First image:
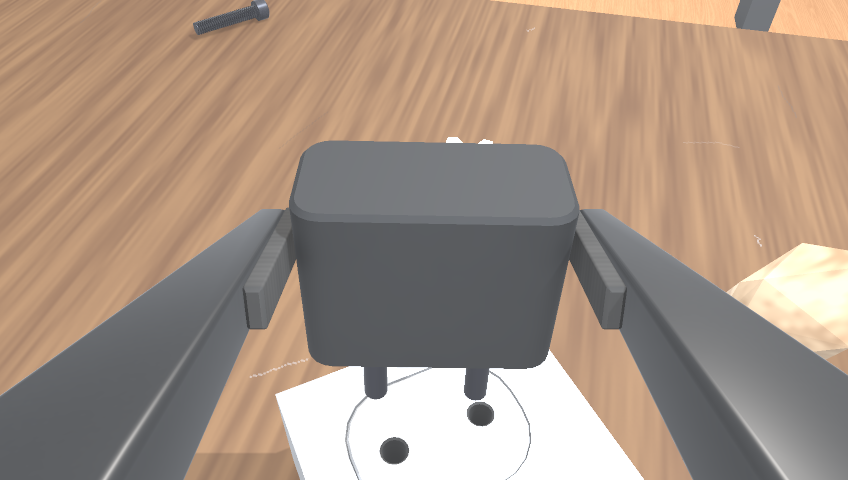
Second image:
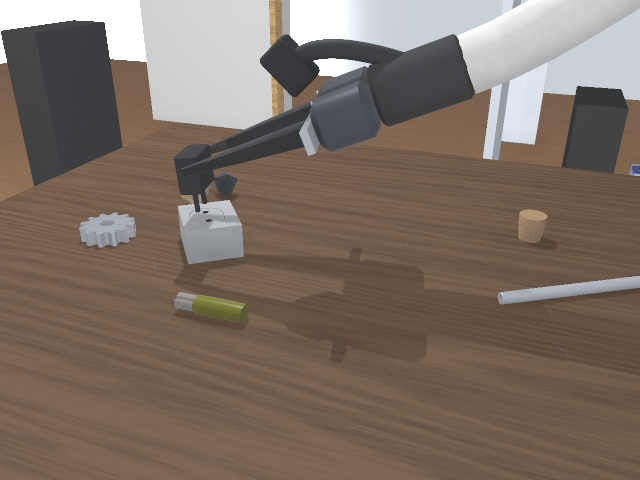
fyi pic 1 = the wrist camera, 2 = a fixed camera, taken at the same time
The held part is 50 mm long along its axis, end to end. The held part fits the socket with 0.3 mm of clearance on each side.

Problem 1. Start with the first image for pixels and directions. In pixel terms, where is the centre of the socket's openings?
(438, 431)

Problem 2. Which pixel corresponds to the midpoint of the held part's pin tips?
(425, 392)

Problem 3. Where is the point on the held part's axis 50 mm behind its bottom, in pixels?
(434, 177)

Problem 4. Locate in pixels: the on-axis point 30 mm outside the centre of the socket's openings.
(442, 341)

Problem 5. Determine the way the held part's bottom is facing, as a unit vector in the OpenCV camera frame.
[-0.02, 0.77, 0.64]

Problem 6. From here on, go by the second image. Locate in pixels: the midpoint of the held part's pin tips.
(201, 207)

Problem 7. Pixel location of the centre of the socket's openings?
(207, 216)

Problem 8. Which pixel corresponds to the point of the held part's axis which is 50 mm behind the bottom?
(191, 150)

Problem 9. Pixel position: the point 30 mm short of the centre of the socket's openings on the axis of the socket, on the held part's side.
(204, 183)

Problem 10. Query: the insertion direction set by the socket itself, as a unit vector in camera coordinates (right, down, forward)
[-0.01, 0.90, 0.44]

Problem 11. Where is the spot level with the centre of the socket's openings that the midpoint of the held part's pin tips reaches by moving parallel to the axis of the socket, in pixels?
(202, 217)

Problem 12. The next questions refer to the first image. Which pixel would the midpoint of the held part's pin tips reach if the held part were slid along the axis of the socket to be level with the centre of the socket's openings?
(425, 416)

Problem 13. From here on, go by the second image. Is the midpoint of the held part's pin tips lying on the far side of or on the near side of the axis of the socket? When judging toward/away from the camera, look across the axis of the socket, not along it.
Near side

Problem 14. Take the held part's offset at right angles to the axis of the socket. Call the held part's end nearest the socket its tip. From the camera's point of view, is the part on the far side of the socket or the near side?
The near side

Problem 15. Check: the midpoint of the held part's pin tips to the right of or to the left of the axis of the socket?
Left

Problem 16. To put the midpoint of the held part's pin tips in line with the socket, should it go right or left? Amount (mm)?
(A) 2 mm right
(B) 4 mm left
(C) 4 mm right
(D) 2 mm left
C

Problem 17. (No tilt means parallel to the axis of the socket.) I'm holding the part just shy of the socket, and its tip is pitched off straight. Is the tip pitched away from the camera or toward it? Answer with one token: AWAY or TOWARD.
TOWARD

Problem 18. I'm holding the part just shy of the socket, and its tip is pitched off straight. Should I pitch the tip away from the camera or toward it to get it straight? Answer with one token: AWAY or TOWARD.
AWAY

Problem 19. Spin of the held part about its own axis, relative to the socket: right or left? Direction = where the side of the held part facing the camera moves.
Left

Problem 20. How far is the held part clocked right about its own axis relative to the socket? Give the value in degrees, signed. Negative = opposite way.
-25

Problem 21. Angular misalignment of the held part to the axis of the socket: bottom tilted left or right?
Right

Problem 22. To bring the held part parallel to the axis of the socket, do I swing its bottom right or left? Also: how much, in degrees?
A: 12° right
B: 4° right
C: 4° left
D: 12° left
C

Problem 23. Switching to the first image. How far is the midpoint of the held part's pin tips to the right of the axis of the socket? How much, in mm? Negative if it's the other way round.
-3

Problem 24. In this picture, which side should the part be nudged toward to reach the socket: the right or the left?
It should be nudged toward the right.
